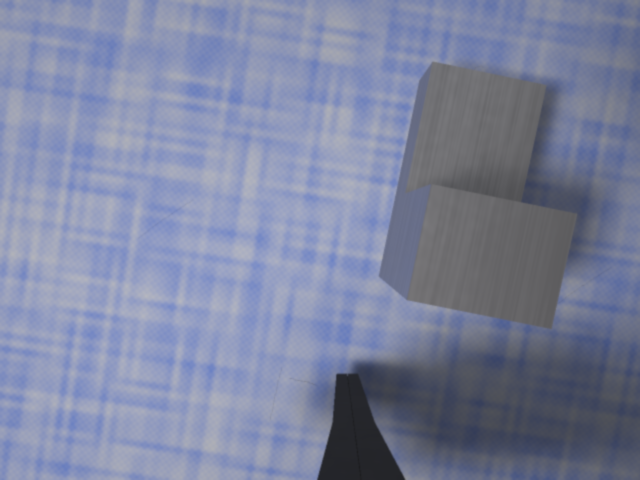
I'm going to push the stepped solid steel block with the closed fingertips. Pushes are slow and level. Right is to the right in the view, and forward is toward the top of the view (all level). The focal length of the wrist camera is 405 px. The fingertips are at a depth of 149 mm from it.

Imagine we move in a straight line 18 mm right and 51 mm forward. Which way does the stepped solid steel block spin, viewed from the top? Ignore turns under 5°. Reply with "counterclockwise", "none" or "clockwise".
clockwise
